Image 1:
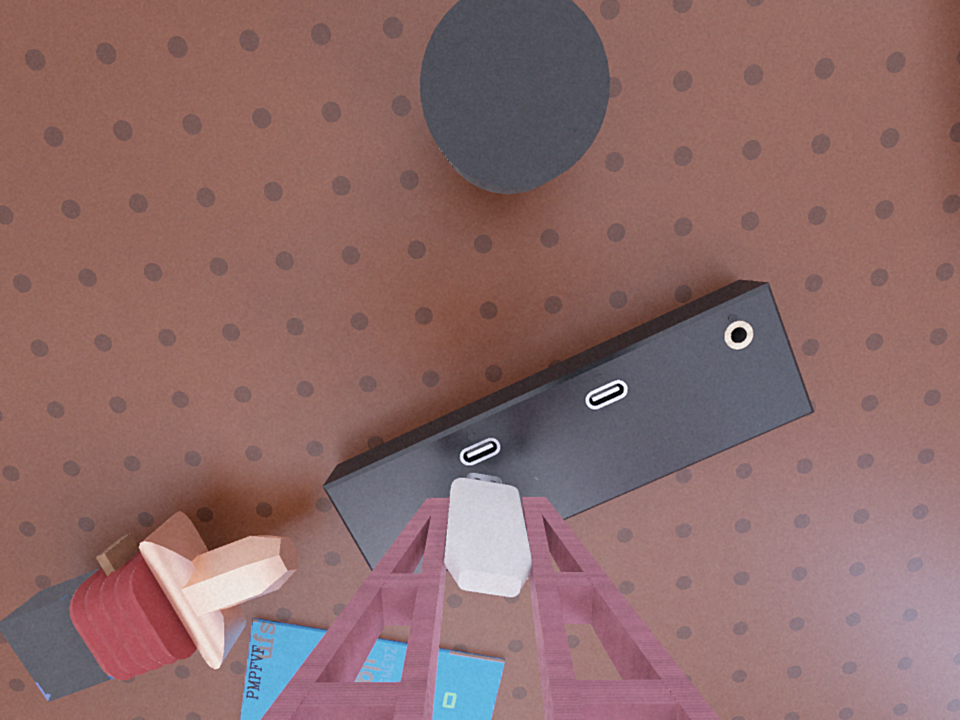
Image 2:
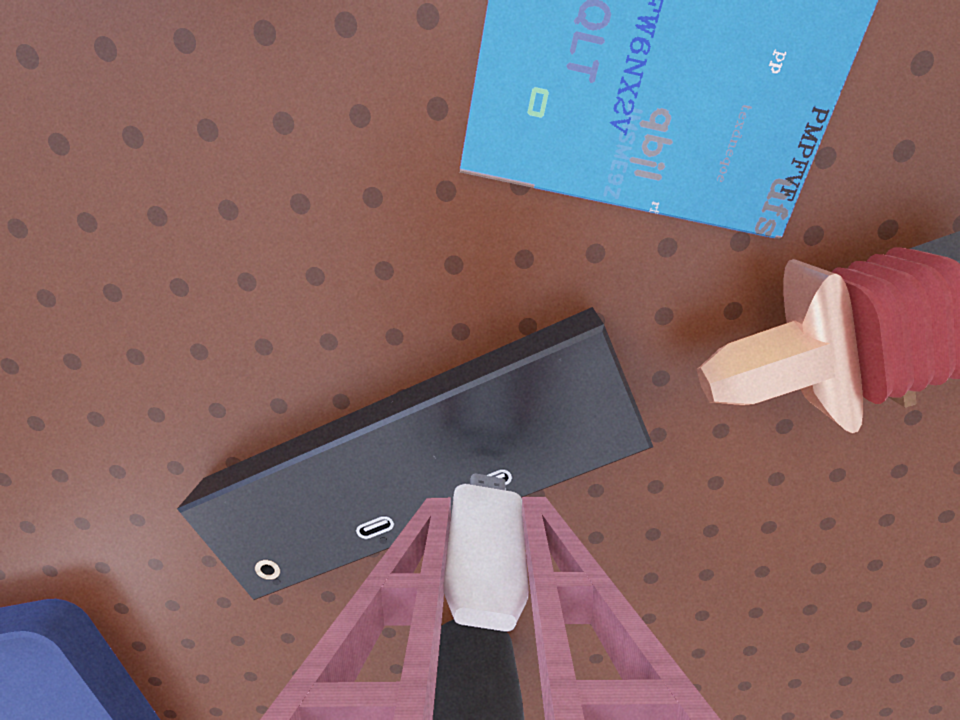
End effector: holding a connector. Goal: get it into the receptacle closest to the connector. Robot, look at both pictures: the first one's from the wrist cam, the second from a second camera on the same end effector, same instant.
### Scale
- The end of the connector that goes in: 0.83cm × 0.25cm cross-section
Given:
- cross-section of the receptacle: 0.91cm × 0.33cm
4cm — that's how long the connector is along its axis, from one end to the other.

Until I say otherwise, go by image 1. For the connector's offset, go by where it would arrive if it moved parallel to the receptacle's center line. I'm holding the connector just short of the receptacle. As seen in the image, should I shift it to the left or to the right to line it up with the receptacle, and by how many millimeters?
To the left, 0.8 mm
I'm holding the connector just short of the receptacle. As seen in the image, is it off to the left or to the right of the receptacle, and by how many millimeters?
To the right, 0.8 mm
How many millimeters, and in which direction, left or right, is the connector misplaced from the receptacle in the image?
0.8 mm, right
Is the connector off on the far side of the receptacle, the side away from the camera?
Yes
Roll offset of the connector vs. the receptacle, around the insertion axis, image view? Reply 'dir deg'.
cw 36
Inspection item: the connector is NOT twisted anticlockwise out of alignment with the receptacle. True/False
True
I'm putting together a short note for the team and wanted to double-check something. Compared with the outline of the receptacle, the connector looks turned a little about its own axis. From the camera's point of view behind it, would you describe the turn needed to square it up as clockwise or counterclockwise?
Counterclockwise
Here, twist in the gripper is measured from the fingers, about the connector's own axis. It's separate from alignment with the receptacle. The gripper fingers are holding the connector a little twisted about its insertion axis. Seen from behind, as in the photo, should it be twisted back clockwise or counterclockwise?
Counterclockwise
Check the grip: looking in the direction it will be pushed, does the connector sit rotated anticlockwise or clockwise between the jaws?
It sits rotated clockwise between the jaws.
